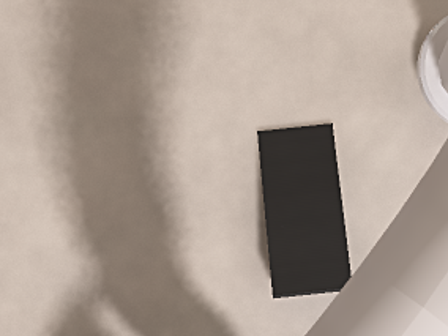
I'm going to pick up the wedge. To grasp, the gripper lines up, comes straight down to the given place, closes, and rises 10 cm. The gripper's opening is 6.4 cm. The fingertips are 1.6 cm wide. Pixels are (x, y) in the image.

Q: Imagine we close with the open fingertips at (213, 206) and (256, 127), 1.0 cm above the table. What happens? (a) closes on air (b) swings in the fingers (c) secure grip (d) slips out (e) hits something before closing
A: a
